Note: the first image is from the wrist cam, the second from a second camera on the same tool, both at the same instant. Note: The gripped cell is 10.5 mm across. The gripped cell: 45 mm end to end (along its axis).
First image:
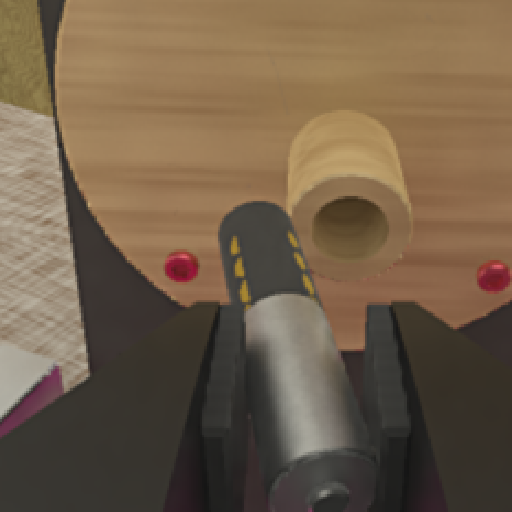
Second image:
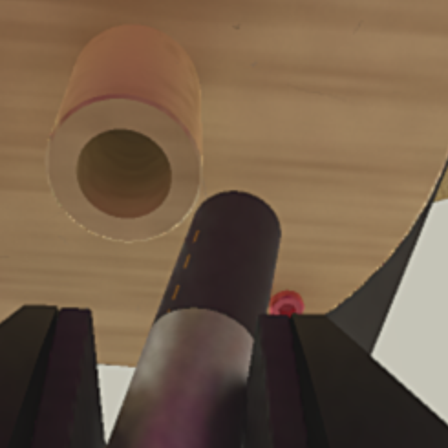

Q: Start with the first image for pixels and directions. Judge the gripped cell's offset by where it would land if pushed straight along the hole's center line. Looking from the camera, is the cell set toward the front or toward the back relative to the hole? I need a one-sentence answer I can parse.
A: It is set toward the front.
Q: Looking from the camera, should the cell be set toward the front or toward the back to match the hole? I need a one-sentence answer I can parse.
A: It should be set toward the back.
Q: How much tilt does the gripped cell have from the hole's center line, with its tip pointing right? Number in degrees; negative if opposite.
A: -11.4
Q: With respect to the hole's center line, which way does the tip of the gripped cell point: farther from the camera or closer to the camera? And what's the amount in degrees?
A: 0.5° closer
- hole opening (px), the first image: (349, 230)
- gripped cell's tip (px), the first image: (255, 233)
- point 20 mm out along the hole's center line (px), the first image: (357, 314)
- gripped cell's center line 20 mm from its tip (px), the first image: (280, 323)
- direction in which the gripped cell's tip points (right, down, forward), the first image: [-0.20, -0.49, 0.85]
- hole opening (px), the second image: (124, 176)
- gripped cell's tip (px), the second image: (236, 230)
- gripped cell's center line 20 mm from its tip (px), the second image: (204, 342)
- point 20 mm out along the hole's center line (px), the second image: (108, 278)
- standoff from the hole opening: 5.9 mm
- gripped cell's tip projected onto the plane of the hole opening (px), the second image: (233, 204)
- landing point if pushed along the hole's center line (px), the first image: (257, 211)
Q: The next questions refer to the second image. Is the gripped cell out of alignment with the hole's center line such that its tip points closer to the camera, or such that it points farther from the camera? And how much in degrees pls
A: 0.7° farther
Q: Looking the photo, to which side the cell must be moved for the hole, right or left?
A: Left
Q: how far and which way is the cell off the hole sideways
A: 13.3 mm right
